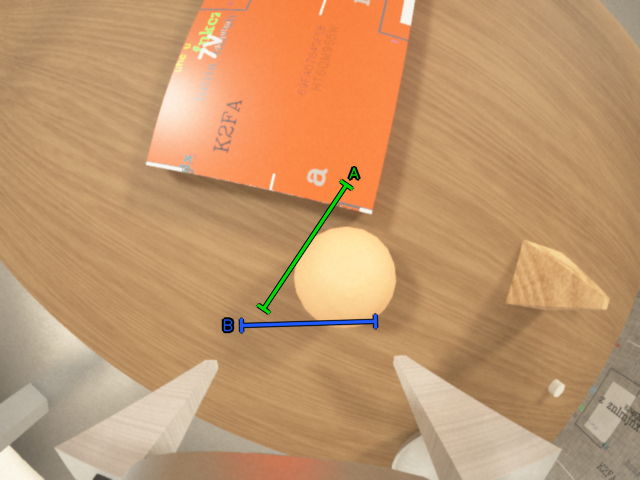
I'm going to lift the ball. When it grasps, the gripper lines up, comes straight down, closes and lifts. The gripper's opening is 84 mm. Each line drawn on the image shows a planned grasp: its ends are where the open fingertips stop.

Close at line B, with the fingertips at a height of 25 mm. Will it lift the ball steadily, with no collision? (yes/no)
no
